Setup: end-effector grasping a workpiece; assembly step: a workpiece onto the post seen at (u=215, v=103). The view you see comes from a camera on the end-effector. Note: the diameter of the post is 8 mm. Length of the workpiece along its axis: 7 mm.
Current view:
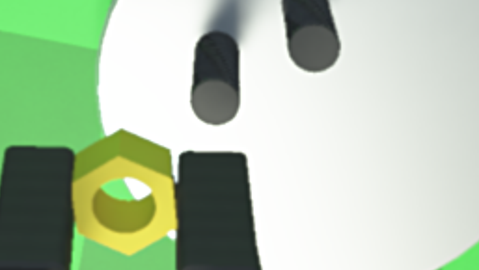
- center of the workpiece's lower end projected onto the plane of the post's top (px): (138, 112)
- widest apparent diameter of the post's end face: 51 px
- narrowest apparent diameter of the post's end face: 47 px

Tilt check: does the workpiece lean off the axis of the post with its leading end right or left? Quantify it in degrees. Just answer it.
3° left

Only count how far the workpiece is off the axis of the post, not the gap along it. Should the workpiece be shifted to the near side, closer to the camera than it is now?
Yes

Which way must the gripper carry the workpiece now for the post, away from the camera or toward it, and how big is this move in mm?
Toward the camera, 3.1 mm.
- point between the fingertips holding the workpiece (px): (125, 182)
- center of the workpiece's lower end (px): (126, 173)

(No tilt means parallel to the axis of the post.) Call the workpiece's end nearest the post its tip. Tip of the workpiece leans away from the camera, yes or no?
No

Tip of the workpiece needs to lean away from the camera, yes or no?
Yes
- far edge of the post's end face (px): (212, 126)
